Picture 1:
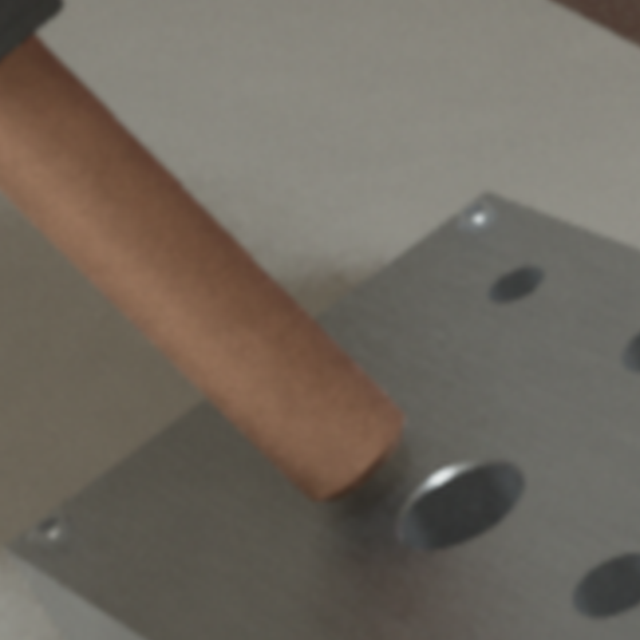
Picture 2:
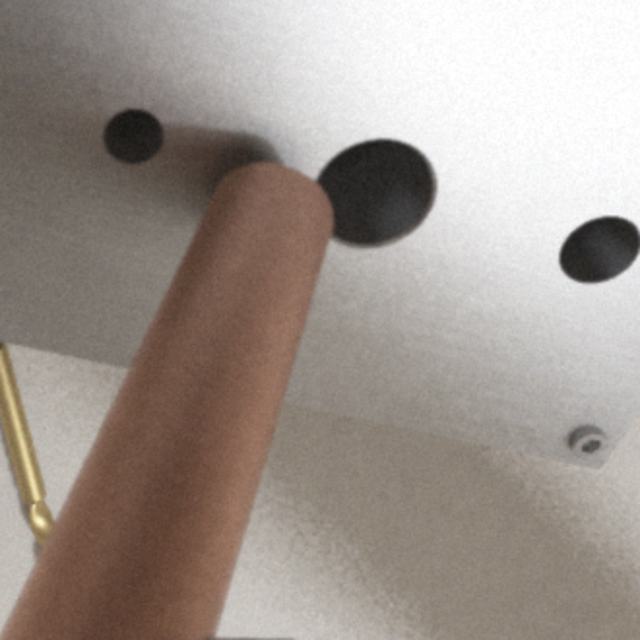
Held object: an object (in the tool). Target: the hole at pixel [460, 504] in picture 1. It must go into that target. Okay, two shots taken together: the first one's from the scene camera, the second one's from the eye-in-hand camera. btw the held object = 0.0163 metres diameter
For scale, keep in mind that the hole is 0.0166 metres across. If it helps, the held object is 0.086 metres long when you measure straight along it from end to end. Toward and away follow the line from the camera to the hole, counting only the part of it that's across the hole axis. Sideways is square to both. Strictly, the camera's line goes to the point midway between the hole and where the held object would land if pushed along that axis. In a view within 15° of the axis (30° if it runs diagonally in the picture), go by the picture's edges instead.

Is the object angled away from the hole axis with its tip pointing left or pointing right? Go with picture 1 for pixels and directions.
right
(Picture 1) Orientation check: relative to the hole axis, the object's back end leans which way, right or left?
left
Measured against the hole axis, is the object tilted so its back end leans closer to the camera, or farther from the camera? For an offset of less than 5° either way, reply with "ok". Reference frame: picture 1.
farther
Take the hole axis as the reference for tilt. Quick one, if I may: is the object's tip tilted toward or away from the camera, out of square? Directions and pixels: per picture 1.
Toward
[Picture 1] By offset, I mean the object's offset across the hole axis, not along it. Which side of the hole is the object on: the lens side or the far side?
the far side
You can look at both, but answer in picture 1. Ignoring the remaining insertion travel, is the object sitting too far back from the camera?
Yes.
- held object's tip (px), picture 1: (365, 464)
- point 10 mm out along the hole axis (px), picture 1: (427, 443)
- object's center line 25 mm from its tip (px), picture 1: (227, 324)
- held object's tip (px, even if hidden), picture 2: (273, 209)
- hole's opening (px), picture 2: (373, 195)
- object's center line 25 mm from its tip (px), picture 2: (230, 322)
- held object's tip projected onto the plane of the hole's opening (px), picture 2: (268, 194)
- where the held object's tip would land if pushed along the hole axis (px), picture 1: (380, 490)
